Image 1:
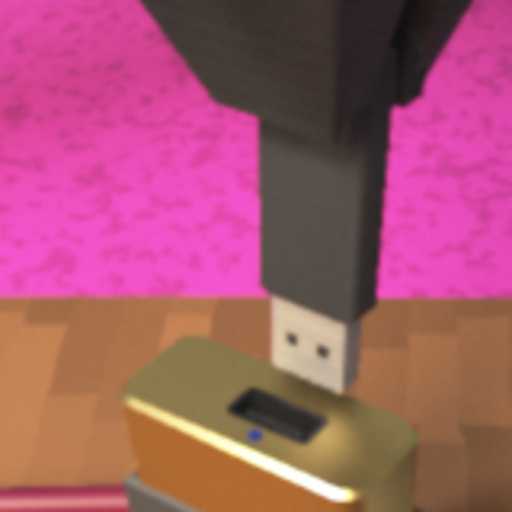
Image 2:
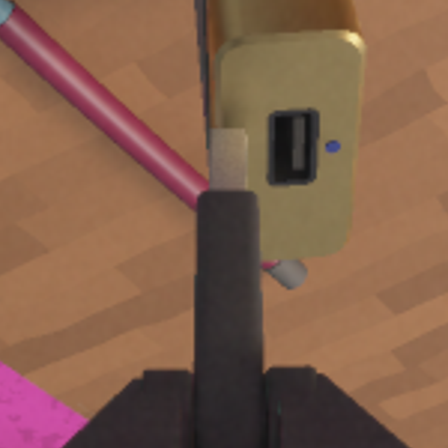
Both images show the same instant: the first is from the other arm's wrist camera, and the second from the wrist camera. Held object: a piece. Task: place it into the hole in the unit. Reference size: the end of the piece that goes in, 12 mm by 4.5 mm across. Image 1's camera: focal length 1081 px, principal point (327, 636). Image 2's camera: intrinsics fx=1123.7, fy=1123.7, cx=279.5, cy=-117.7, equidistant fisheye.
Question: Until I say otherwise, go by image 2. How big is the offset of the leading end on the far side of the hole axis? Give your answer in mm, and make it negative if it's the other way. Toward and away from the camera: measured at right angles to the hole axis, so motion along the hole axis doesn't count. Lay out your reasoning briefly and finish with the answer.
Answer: Image 2: leading end at (227, 160), hole at (292, 148)
Image 1: leading end at (315, 372), hole at (277, 415)
Let g be the gap along the axis, d the offset away from image 2's camera, and s the offset to the right in image 2
s ≈ -8.4 mm
In image 2 it looks 0.2 mm out along the axis: 0.72 g + 0.69 d + 0.03 s = 0.2
In image 1 it looks 5.8 mm across the axis (right is positive): -0.84 d - 0.54 s = 5.8
Solving: g = 2.1 mm, d = -1.5 mm
So: -1.5
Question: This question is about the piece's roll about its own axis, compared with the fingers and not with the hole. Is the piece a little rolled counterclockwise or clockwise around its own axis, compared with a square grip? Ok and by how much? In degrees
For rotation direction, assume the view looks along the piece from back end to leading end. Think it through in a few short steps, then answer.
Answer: Across its leading end, its midline runs from (210, 161) to (245, 160)
Square in the fingers, that would run from (210, 161) to (245, 160)
So it's rolled about 0°
So: 0°
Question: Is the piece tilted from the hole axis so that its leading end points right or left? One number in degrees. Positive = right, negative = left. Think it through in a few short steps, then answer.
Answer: Leading end at (227, 160)
30 mm back along its center line: (229, 353)
If it were straight, that would be at (249, 355)
The difference has a component of 19.5 px left
At about 9.24 px/mm, that's 19.5 / 9.24 = 2.1 mm
Its back end leans asin(2.1 / 30) = 4° that way, so its leading end points right
So: 4
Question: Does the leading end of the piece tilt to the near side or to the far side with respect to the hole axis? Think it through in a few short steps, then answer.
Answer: Leading end at (227, 160)
30 mm back along its center line: (229, 353)
If it were straight, that would be at (249, 355)
The difference has a component of 4.3 px to the near side
At about 5.02 px/mm, that's 4.3 / 5.02 = 0.9 mm
Its back end leans asin(0.9 / 30) = 2° that way, so its leading end points to the far side
So: Far side
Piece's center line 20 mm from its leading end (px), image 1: (319, 242)
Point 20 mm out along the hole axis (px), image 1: (268, 291)
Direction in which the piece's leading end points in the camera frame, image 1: [-0.04, 0.66, 0.75]
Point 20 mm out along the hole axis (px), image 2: (313, 268)
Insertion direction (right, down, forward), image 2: [-0.11, -0.53, 0.84]
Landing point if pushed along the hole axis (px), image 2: (226, 149)
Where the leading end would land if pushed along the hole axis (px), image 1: (315, 384)
